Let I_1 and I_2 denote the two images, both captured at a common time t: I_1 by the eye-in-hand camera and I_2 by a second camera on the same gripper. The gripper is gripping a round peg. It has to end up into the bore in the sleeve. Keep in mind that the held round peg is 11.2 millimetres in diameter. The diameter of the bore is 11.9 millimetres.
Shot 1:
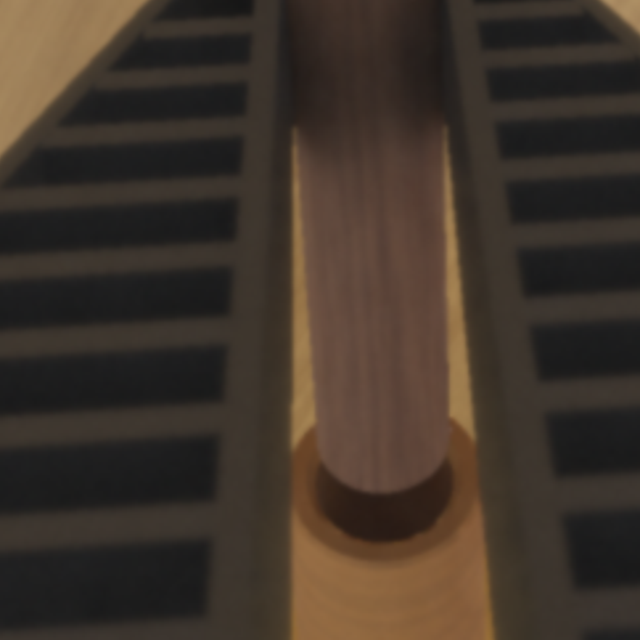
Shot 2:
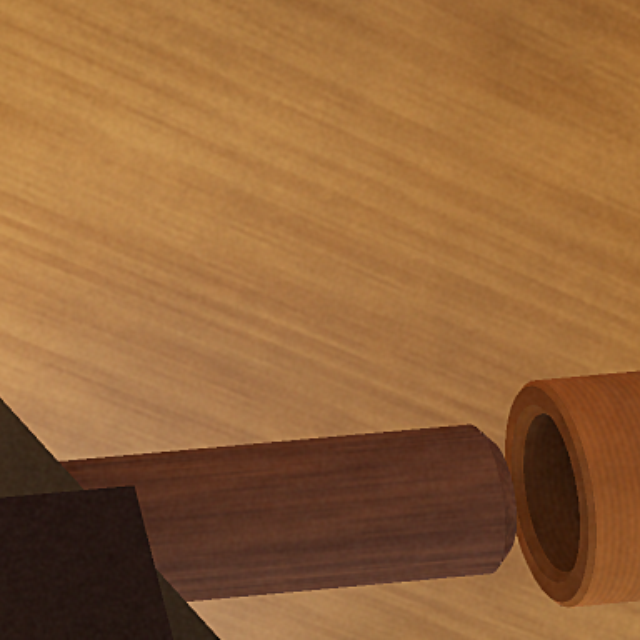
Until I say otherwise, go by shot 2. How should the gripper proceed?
It's lined up and straight, so guide it straight in.
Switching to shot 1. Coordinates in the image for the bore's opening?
(384, 474)
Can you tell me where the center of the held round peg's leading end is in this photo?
(384, 445)
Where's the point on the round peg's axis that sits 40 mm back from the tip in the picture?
(366, 65)
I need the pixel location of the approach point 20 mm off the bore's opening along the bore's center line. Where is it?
(376, 302)
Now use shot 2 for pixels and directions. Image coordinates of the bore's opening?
(543, 493)
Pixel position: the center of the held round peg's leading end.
(495, 496)
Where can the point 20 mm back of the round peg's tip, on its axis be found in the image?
(232, 520)
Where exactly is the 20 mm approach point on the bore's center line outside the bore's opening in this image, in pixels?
(281, 517)
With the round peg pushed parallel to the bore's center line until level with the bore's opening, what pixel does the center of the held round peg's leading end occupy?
(544, 492)
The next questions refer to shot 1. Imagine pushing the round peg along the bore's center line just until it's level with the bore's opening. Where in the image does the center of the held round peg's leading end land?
(385, 475)
